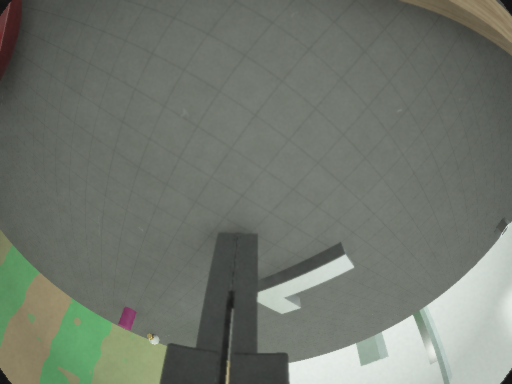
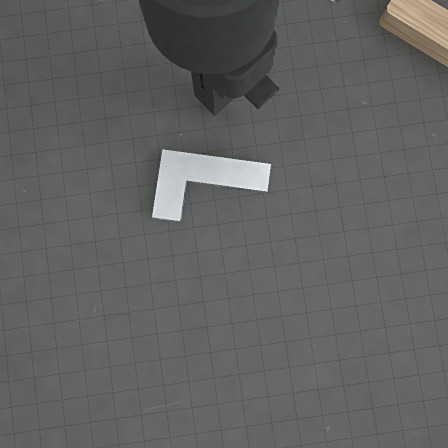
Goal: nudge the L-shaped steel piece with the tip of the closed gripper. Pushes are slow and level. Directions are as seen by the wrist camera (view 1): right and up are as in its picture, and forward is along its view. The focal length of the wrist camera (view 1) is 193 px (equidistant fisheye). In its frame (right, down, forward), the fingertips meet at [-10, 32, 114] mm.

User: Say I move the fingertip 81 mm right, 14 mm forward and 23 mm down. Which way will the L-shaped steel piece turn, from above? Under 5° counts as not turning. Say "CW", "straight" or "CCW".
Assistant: CW

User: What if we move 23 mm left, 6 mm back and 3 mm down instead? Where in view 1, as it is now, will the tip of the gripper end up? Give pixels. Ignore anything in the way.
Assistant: [199, 250]
